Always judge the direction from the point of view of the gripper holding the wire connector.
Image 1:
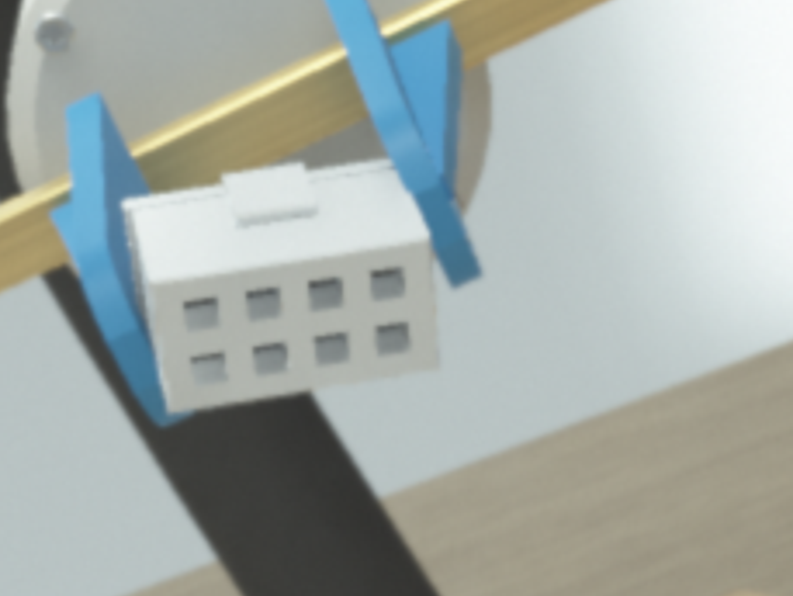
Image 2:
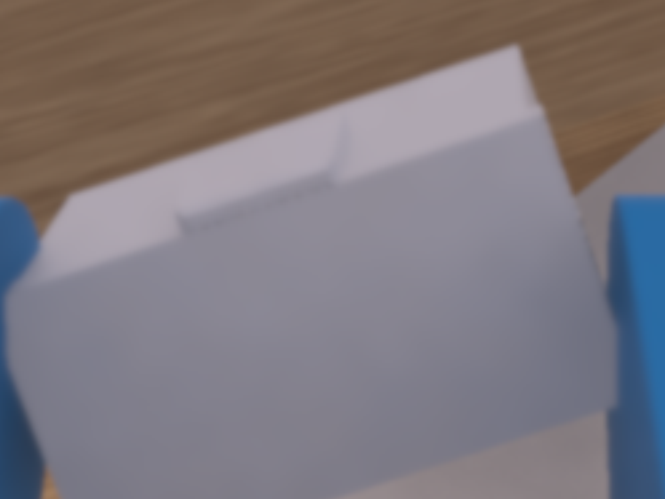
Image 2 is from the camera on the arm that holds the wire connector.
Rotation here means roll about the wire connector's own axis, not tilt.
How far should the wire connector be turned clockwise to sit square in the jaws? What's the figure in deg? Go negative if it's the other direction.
19
